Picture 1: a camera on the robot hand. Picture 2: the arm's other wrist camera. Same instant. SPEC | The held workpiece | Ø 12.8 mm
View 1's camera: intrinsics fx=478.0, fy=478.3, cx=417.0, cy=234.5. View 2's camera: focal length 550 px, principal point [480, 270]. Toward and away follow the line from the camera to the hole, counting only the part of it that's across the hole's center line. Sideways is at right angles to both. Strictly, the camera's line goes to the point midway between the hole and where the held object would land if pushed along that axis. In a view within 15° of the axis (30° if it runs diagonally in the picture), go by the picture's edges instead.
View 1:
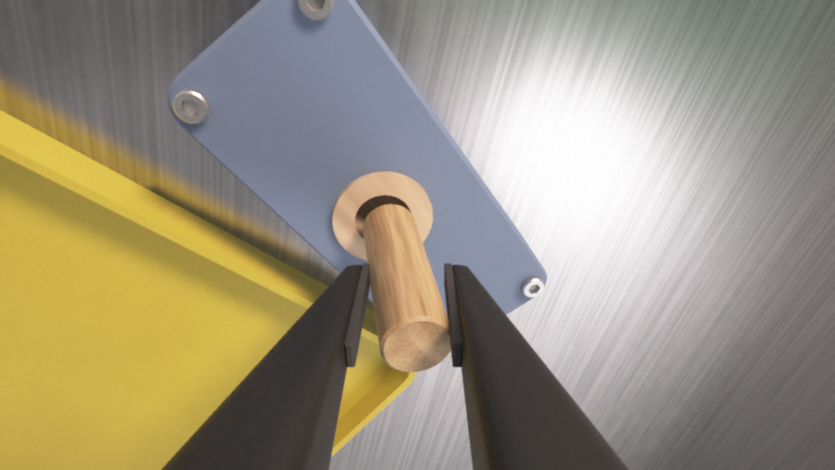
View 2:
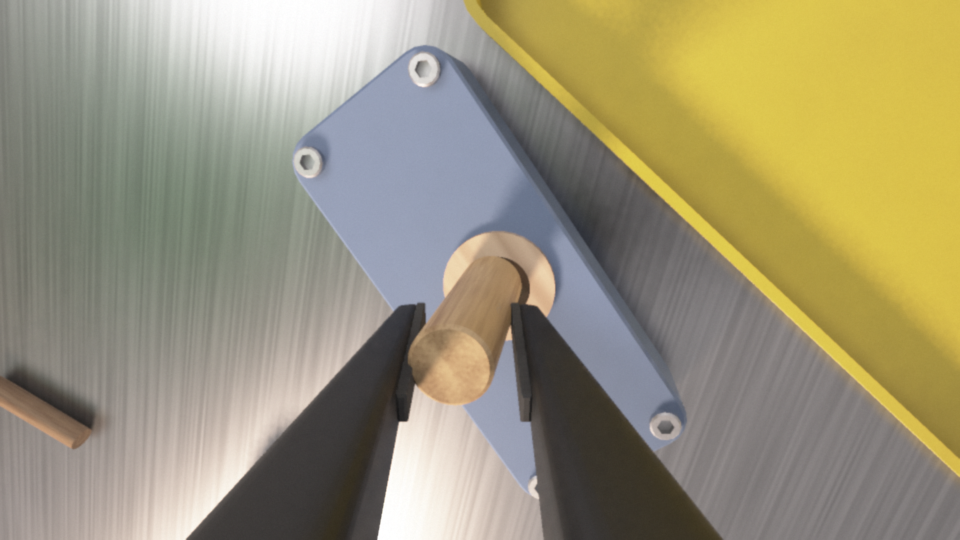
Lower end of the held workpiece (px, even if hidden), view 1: [389, 226]
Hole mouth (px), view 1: [383, 220]
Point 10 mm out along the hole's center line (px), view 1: [388, 242]
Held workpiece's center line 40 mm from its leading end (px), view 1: [416, 342]
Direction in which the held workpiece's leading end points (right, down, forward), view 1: [-0.17, -0.51, 0.84]
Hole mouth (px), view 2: [498, 287]
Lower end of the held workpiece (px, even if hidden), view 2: [491, 284]
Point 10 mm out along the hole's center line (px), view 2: [491, 301]
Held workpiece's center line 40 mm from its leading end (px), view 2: [451, 363]
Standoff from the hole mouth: 1 mm
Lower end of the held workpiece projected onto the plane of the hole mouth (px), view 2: [492, 282]
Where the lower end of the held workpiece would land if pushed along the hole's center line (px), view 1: [388, 224]
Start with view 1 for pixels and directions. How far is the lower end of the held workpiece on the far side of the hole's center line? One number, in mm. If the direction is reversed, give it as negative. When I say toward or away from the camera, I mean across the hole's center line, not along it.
1
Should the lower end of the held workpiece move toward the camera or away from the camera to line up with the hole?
Toward
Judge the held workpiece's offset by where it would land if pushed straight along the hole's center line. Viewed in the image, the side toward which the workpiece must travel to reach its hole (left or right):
Left
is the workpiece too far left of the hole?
no
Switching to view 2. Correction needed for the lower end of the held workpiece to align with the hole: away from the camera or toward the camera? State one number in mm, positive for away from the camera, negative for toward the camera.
0
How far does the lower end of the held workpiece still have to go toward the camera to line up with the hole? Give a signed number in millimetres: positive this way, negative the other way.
0
